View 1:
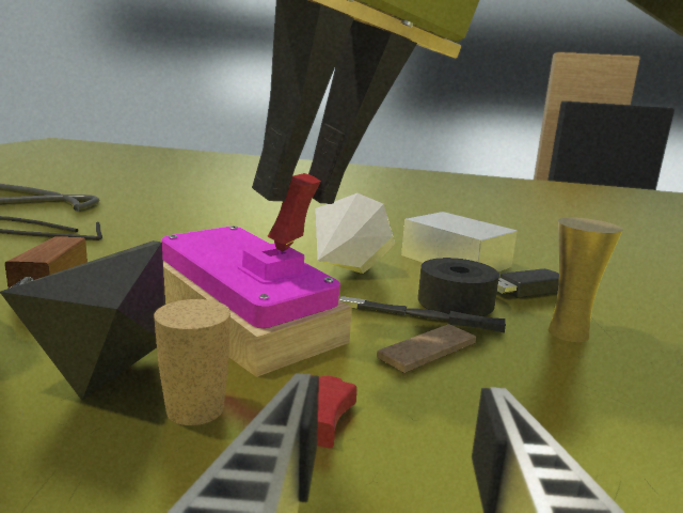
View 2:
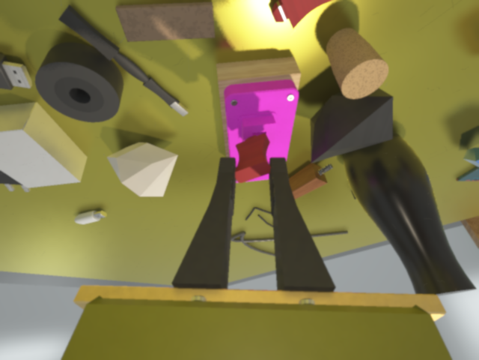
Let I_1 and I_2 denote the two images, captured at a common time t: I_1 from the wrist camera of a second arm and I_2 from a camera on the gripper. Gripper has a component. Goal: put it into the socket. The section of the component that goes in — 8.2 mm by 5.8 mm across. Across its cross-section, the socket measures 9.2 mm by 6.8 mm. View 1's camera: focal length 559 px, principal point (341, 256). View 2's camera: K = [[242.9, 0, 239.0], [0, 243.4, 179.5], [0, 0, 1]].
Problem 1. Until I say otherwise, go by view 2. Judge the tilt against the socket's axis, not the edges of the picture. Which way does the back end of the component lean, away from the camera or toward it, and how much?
Toward the camera, 11 degrees.
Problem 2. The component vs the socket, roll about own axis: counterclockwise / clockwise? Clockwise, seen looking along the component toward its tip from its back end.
counterclockwise
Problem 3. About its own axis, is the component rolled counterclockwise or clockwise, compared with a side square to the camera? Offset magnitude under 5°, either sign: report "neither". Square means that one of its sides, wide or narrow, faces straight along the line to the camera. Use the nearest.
counterclockwise
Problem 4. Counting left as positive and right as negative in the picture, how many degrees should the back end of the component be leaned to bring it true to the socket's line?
-7°
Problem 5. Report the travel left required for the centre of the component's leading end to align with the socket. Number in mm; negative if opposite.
-5
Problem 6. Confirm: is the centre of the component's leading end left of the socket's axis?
yes
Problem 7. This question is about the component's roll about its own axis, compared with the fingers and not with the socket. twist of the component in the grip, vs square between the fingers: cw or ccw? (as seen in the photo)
ccw
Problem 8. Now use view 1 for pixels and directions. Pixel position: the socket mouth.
(274, 252)
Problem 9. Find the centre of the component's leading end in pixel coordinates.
(281, 249)
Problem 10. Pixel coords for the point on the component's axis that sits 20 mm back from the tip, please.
(294, 208)
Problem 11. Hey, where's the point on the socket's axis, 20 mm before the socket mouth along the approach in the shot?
(277, 209)
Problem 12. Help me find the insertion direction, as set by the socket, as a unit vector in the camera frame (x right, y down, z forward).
[-0.11, 0.93, 0.35]
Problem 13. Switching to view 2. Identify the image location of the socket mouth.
(259, 136)
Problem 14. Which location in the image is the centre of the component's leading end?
(252, 138)
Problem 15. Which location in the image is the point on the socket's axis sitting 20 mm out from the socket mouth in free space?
(264, 158)
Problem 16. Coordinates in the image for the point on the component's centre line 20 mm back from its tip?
(252, 157)
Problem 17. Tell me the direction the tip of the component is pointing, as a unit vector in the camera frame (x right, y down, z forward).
[0.04, -0.69, 0.72]
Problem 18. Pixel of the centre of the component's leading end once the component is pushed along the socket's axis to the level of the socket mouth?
(252, 137)
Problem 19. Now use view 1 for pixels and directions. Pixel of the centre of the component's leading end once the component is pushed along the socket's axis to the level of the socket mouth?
(281, 250)
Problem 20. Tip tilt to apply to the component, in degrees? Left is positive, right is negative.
-12°
